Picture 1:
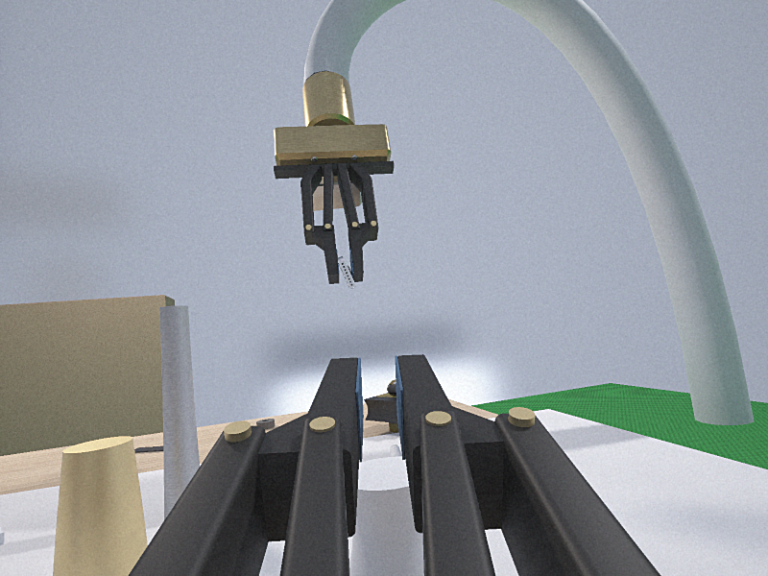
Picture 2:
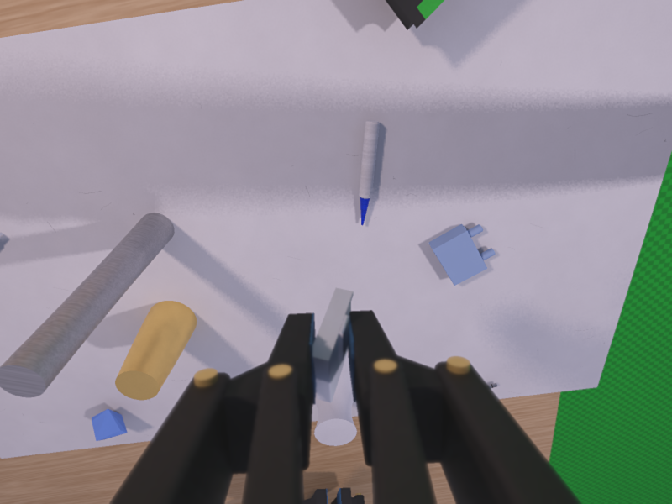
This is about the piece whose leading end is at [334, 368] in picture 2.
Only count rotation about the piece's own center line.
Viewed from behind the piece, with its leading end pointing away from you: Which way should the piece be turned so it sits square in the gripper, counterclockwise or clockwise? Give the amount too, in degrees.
19° counterclockwise
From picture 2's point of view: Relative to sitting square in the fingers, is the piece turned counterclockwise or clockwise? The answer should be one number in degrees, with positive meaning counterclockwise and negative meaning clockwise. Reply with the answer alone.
-19
